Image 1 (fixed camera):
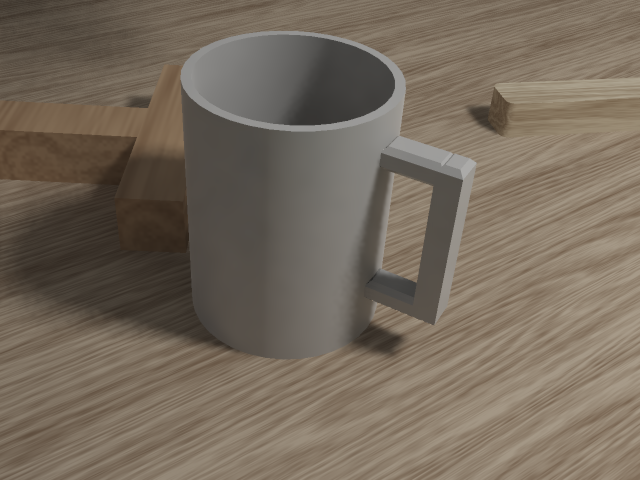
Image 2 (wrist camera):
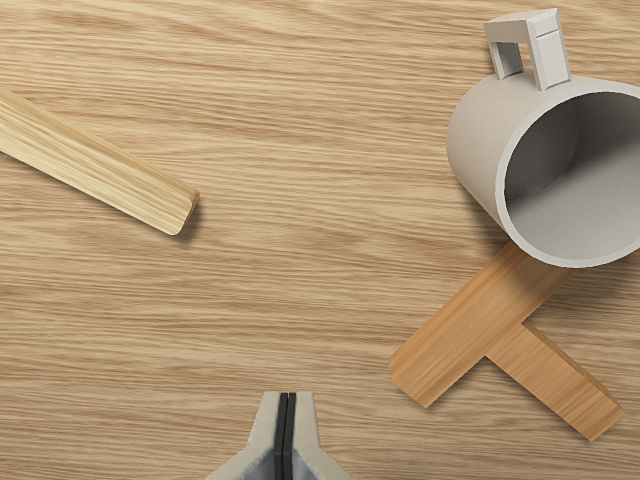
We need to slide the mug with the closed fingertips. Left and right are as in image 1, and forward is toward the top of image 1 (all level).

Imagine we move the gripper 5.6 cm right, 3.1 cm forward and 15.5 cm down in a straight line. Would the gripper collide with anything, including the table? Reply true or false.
false
